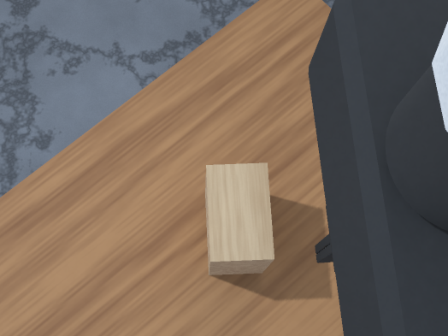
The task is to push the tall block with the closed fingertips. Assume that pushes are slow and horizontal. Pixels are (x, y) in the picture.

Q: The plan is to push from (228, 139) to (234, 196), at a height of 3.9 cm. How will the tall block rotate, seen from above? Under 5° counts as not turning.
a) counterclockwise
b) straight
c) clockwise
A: b
